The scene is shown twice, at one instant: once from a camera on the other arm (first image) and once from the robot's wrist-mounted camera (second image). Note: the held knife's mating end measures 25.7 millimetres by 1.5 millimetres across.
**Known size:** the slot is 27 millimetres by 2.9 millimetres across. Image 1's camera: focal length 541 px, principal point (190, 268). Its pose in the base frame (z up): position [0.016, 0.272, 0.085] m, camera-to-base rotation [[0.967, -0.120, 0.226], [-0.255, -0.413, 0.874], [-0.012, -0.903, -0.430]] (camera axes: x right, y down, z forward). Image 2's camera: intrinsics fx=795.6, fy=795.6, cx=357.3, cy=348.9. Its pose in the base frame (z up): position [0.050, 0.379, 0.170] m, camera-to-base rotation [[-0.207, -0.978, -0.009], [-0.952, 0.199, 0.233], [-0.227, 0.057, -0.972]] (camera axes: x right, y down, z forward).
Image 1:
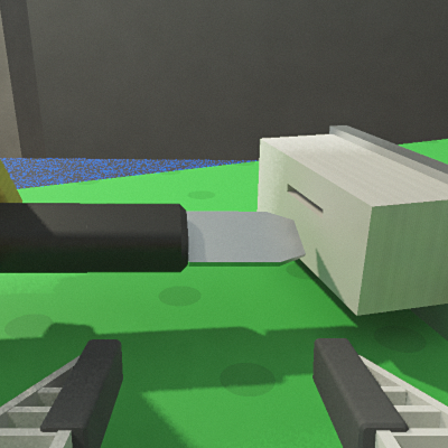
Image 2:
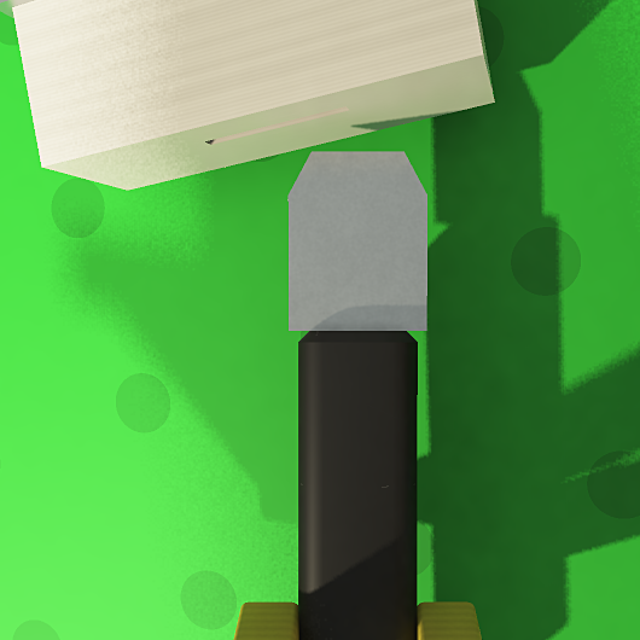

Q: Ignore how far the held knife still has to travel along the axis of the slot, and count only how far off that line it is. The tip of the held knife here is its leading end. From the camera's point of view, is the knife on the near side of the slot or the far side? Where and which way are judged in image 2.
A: The far side.
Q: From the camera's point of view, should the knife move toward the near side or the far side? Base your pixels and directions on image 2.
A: Toward the near side.
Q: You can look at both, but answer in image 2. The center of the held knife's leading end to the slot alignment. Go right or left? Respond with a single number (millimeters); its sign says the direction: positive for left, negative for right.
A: 14
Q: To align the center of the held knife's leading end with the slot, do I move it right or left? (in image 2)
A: left
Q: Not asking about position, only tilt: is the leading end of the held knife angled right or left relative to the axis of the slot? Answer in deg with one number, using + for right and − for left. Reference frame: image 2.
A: 10
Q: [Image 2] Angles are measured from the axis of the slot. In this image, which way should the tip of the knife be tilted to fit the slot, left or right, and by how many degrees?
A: Left, 10 degrees
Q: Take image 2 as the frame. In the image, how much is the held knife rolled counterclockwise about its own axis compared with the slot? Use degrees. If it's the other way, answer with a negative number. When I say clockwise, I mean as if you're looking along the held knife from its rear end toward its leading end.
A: -13
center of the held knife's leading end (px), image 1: (299, 237)
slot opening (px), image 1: (303, 199)
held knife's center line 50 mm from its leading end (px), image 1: (128, 237)
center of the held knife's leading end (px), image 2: (357, 152)
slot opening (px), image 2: (276, 126)
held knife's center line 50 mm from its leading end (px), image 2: (357, 421)
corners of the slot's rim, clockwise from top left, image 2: (204, 141), (345, 106), (349, 110), (210, 144)
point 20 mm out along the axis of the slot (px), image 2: (295, 235)
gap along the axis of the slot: 6 mm
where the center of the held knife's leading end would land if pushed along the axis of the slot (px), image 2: (351, 118)
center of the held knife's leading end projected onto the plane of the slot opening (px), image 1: (319, 235)
